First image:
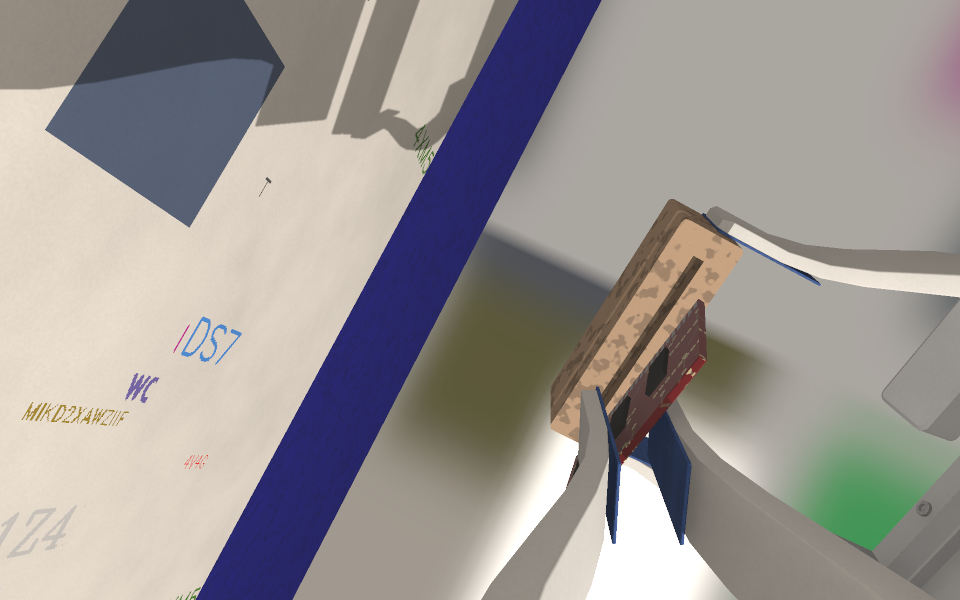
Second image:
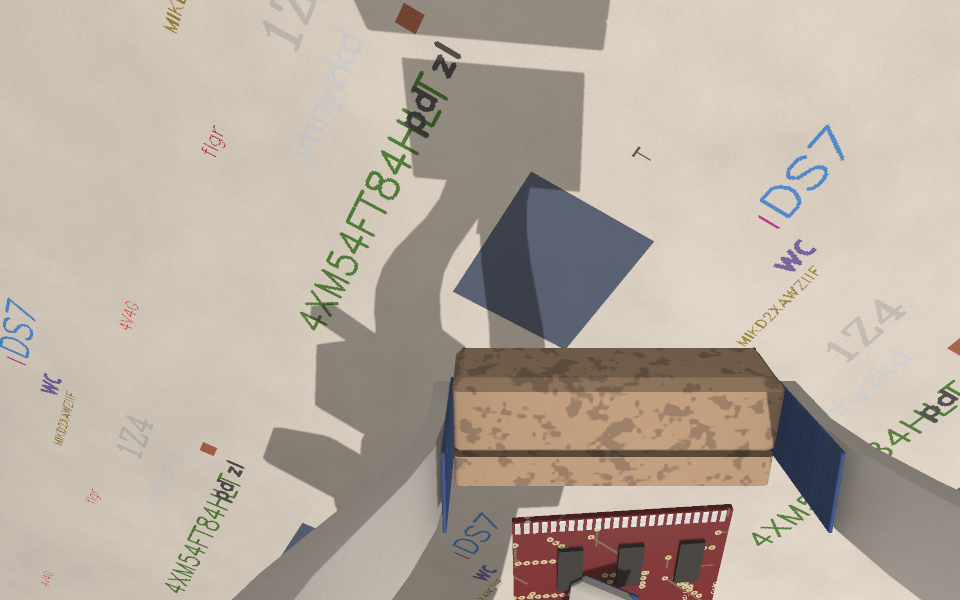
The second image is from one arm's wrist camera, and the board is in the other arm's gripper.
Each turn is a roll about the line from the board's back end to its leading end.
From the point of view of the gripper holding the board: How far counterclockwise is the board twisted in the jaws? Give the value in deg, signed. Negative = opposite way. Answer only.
-31
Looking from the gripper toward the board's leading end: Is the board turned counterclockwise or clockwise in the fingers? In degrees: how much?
31 degrees clockwise
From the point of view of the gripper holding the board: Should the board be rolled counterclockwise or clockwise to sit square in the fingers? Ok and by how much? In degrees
31 degrees counterclockwise
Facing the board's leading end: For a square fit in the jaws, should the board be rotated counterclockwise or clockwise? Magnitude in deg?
31 degrees clockwise
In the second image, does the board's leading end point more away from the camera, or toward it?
toward
